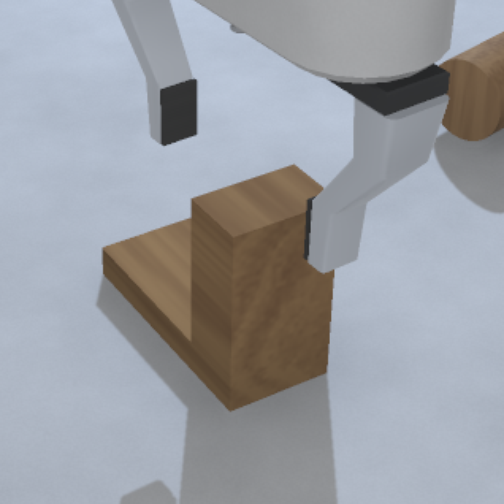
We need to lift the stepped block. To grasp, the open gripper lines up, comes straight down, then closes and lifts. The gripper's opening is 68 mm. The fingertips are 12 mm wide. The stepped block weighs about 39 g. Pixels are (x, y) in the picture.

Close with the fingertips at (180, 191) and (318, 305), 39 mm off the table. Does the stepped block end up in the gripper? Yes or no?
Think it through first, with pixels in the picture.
Way in: clear.
The fingers overlap it by 23 mm from their tips.
Width at the pads: 21 mm
Once gripped, the pads press on it head-on.
Weight: about 39 g
Center of mass: (238, 289), 12 mm horizontally from the middle of where it's gripped
The pads can hold that.
Answer: Yes
